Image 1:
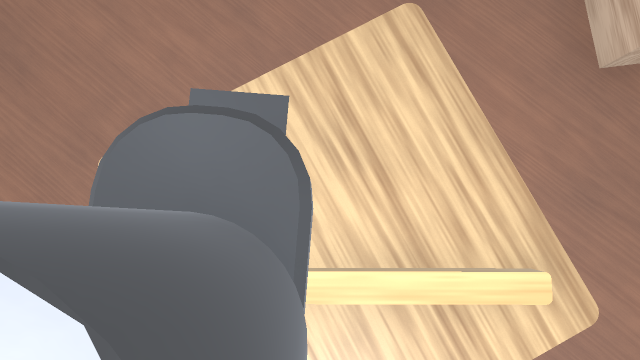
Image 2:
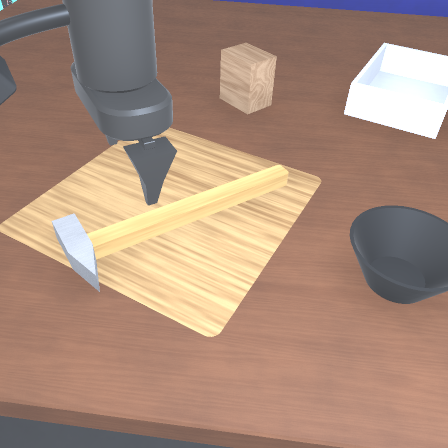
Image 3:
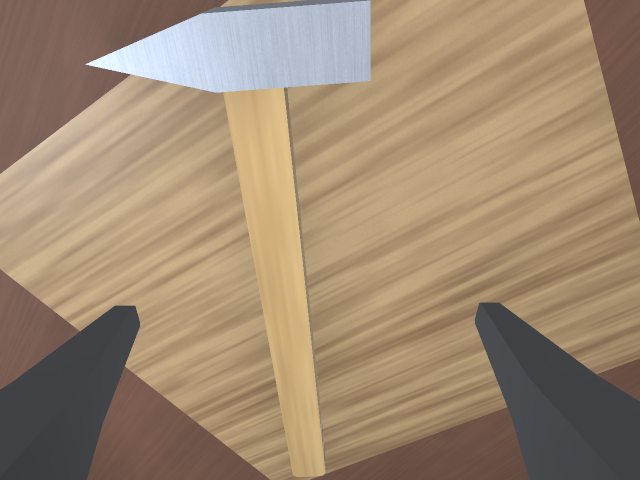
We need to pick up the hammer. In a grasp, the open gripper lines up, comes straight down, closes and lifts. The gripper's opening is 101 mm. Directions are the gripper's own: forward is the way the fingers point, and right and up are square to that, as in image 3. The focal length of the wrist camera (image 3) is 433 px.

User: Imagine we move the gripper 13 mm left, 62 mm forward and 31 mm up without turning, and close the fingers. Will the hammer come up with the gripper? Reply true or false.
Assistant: true

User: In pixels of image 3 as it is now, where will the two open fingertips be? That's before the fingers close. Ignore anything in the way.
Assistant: (139, 141) and (405, 141)

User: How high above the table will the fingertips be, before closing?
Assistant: 7 mm

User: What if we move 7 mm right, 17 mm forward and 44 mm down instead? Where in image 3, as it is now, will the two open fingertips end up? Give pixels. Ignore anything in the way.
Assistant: (194, 369) and (456, 365)

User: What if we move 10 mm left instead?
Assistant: (102, 314) and (442, 311)

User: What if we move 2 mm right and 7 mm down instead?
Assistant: (151, 331) and (480, 328)

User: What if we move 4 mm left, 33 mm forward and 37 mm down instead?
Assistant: (174, 328) and (422, 325)

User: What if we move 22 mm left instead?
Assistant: (63, 315) and (405, 312)

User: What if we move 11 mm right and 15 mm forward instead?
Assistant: (186, 281) and (493, 279)

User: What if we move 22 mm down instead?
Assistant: (152, 366) and (463, 362)
